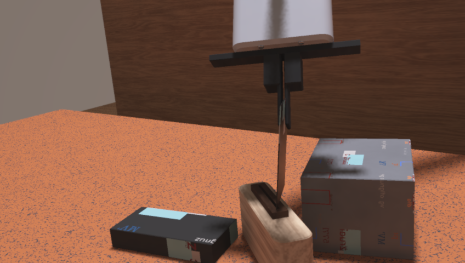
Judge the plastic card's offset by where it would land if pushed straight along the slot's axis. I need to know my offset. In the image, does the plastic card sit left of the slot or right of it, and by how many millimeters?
Right of it, 10.7 mm

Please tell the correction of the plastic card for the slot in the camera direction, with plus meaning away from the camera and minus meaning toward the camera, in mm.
+3.5 mm

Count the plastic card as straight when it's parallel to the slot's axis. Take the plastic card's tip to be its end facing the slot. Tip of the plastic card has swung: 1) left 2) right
1

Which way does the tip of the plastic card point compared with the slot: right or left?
Left

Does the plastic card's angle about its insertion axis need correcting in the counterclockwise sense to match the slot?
Yes.

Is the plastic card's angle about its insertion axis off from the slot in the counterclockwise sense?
No.
